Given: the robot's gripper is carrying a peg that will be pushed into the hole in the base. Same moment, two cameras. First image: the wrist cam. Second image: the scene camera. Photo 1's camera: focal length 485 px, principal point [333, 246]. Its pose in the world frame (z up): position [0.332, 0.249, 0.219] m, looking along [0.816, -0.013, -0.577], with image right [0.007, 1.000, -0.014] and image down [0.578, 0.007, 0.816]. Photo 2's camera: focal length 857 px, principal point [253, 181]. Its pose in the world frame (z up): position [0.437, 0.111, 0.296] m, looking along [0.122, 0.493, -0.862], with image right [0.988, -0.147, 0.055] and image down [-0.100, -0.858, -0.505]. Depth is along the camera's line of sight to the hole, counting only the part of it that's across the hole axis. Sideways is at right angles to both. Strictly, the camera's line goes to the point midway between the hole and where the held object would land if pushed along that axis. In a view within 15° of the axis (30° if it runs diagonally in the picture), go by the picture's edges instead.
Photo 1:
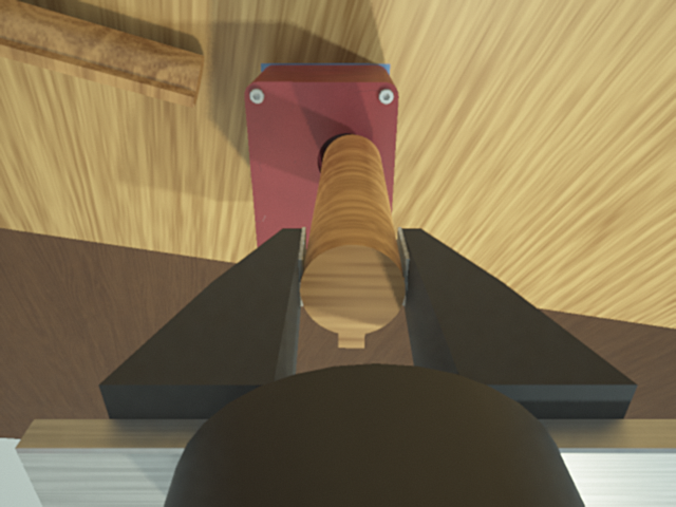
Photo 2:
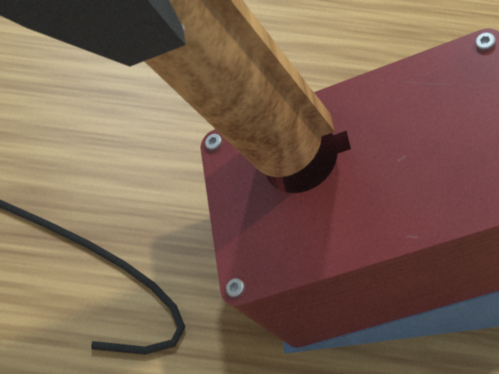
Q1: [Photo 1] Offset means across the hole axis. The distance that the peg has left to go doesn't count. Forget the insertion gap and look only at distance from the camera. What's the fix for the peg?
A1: Move it away from the camera.
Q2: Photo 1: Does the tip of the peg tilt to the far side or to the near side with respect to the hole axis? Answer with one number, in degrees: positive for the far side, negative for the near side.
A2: 2
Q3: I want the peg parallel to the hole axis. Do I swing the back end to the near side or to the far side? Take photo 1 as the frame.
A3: far side
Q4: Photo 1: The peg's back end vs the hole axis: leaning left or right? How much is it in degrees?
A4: 1° left
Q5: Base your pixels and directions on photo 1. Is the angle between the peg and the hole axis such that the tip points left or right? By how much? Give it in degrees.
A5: 1° right
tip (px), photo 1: [352, 163]
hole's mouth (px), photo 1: [345, 161]
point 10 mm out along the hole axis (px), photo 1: [345, 168]
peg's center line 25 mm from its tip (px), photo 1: [352, 182]
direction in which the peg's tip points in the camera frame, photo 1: [0.03, -0.44, 0.90]
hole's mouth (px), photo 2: [300, 156]
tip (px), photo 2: [284, 140]
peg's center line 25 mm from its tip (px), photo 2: [251, 104]
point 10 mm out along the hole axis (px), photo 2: [288, 143]
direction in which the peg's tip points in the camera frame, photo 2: [0.42, 0.38, 0.82]
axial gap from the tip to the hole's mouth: 8.1 mm
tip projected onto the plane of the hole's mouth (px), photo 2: [293, 151]
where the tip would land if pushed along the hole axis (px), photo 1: [351, 157]
